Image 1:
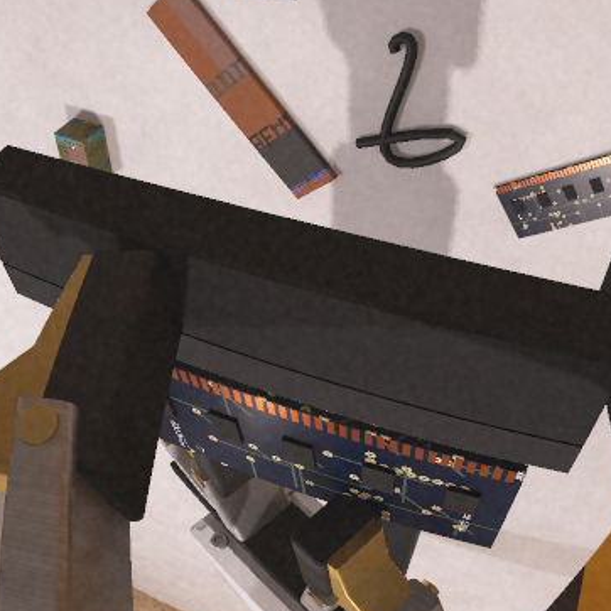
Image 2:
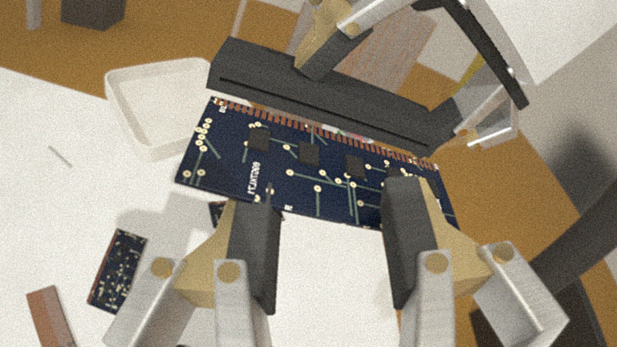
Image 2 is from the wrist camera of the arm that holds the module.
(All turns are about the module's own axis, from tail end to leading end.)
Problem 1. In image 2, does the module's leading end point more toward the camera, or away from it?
Away

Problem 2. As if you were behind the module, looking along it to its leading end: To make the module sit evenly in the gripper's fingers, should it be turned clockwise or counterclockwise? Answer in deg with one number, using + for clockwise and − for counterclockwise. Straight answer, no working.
-25

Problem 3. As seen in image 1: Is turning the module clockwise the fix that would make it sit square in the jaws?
Yes
